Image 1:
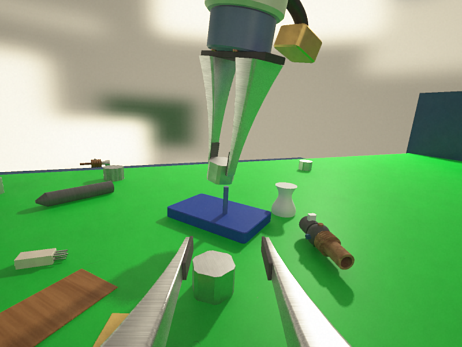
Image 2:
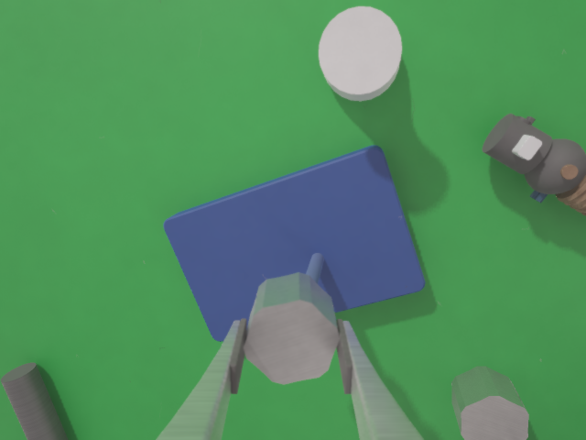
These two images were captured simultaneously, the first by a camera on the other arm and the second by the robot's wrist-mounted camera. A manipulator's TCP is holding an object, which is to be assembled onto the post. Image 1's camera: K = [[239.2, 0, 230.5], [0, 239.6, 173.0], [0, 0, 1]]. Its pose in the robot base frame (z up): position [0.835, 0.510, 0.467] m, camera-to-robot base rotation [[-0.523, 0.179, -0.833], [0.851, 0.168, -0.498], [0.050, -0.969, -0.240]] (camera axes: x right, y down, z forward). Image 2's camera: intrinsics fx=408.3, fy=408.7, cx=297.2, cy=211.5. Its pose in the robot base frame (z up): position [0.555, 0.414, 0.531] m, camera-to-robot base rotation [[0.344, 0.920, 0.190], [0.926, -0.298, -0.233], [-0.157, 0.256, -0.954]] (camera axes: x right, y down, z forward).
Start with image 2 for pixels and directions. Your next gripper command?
Tilt the object's rear end 9.2° left and 2.9° to the far side, pivoting on its leading end. Move the object 3.6 mm right and 6.4 mm to the near side. Then slide it straight on.
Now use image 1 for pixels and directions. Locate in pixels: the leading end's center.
[220, 179]
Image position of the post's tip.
[226, 186]
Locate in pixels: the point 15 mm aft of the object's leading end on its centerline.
[222, 167]
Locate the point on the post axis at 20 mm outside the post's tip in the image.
[227, 169]
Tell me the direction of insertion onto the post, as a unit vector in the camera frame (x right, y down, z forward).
[-0.05, 0.97, 0.24]
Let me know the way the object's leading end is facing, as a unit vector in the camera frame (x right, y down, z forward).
[-0.16, 0.92, 0.36]
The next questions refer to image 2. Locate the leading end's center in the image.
[291, 310]
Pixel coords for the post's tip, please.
[308, 289]
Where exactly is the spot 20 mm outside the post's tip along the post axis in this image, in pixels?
[300, 315]
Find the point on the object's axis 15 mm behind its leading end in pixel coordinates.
[291, 331]
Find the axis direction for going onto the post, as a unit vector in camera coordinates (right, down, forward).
[0.16, -0.26, 0.95]
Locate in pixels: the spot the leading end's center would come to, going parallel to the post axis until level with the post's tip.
[295, 300]
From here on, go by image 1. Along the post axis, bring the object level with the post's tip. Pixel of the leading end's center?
[219, 186]
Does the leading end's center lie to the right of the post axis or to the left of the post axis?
Left
